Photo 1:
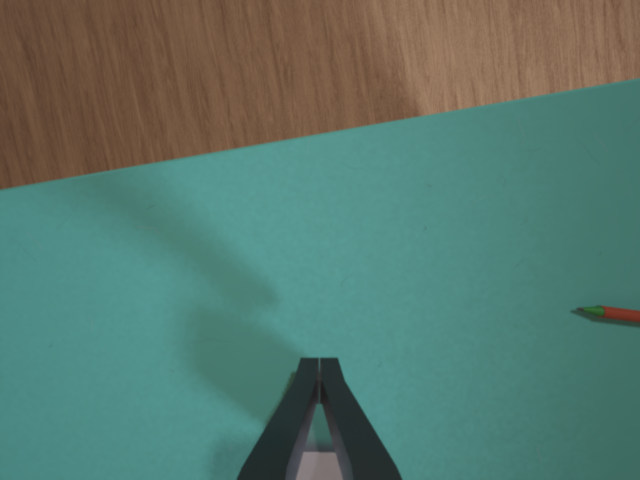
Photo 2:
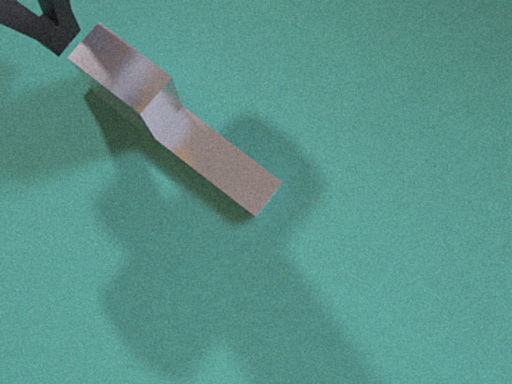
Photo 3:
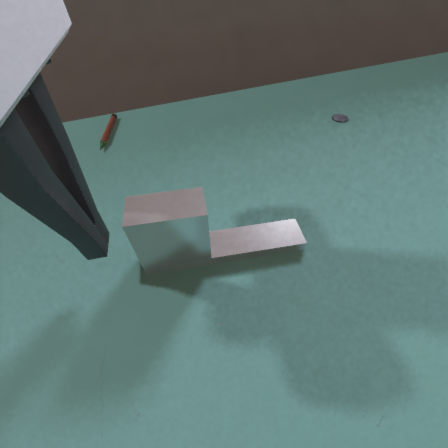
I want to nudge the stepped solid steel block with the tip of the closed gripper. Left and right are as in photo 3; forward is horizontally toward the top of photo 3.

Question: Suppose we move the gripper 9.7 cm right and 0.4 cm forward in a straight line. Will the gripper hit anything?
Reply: Yes.
